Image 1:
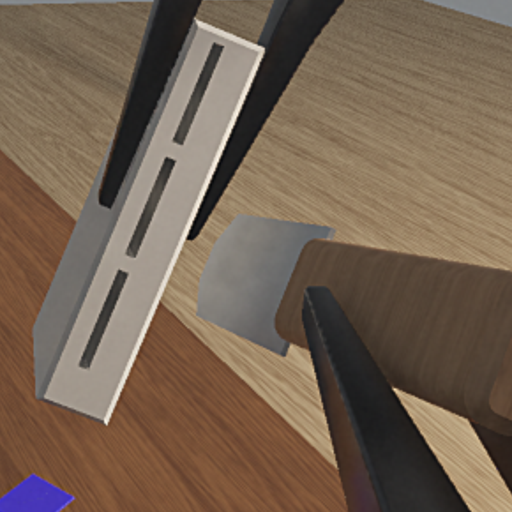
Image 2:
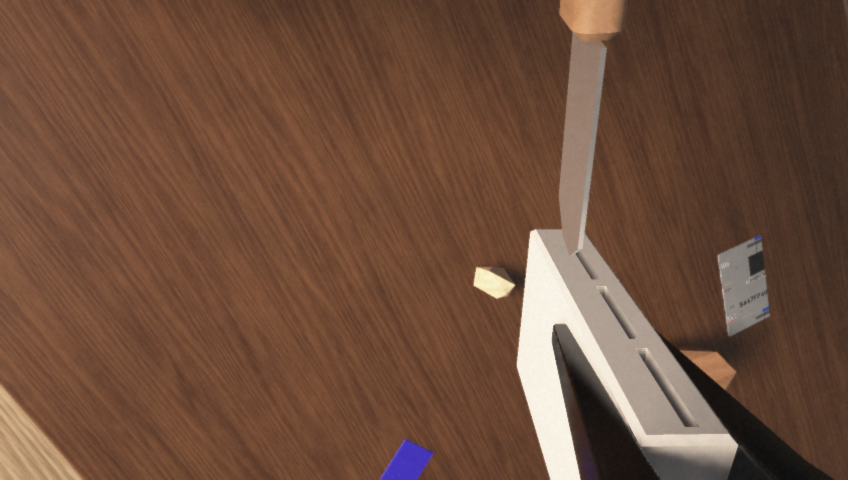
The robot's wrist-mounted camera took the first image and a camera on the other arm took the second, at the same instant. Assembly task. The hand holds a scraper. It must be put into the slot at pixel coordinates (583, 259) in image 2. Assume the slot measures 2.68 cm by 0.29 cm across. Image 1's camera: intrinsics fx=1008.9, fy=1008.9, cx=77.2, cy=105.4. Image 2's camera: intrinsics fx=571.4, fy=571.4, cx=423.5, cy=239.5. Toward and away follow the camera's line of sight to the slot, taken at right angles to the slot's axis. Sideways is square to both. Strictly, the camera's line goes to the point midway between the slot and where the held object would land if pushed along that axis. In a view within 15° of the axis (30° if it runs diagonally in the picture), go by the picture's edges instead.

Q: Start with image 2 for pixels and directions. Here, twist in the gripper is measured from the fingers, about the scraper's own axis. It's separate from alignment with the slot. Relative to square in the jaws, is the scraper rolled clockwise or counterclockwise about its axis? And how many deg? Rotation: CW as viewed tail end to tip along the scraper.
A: clockwise, 24 degrees
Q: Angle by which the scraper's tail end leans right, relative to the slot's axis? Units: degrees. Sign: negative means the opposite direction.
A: -1
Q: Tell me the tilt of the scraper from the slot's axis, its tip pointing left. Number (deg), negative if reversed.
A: -1
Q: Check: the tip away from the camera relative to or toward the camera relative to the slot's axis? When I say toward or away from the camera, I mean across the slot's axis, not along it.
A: toward
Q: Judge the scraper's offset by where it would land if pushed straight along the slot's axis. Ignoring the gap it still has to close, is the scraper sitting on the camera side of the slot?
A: Yes
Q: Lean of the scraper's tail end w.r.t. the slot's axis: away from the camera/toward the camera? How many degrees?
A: toward, 11 degrees
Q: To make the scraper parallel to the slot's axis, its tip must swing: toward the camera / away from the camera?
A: toward
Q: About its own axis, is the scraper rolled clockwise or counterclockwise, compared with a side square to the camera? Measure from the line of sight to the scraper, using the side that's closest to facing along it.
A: counterclockwise
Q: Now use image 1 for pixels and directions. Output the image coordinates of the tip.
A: (207,261)
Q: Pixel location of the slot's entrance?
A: (103,319)
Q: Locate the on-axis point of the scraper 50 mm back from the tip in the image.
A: (296,288)
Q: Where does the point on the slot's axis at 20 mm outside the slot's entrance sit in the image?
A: (110,345)
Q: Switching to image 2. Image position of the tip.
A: (567,245)
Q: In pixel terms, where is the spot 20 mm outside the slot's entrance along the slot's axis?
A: (592,200)
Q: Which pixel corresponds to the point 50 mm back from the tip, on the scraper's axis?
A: (586,56)
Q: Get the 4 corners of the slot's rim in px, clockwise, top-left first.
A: (567,241), (576,241), (601,279), (591,279)
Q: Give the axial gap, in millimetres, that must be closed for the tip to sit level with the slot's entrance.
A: 17.1 mm
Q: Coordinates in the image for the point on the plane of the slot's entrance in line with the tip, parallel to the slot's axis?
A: (559,301)
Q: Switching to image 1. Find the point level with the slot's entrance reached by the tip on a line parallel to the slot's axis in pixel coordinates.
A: (195,245)
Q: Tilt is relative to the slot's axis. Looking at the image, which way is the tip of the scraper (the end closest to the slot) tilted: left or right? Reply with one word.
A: left
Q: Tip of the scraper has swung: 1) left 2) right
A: 1
